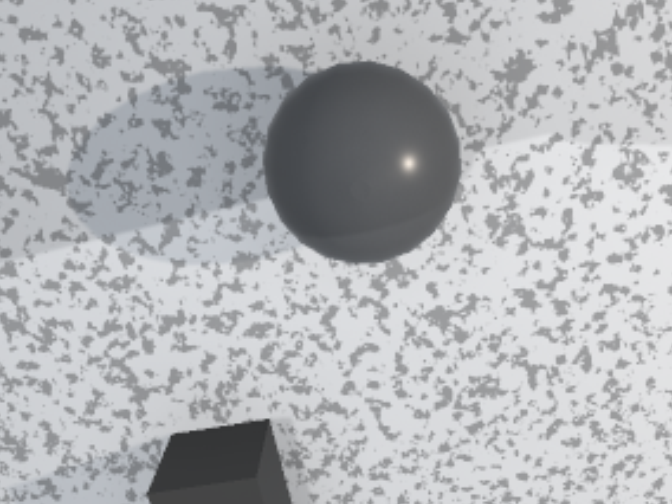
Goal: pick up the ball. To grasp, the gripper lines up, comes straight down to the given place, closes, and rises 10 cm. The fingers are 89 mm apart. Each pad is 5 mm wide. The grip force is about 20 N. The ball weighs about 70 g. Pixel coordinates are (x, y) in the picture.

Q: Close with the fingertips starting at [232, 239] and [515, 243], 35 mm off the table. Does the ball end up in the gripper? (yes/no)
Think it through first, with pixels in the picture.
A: Way in: clear.
The fingers overlap it by 18 mm from their tips.
They meet a corner or a slope.
That's too steep for friction to hold.
Answer: no
